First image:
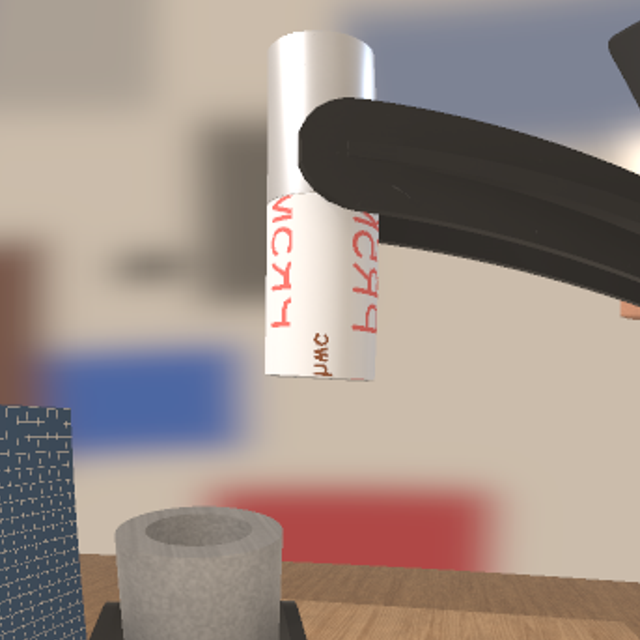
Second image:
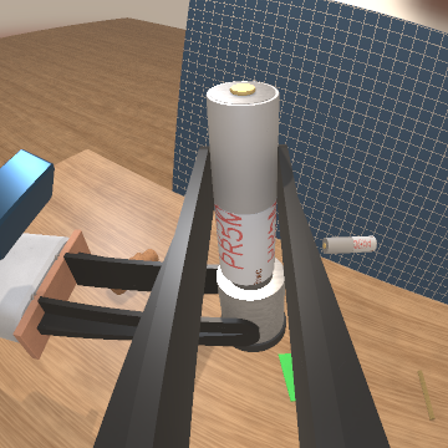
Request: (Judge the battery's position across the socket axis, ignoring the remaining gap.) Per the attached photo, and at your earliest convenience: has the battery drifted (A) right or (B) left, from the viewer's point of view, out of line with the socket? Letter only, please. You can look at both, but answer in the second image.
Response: B
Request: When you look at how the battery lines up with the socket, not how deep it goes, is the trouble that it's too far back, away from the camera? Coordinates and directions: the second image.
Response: No
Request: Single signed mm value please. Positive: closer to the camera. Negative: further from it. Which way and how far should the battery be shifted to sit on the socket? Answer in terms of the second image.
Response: -23
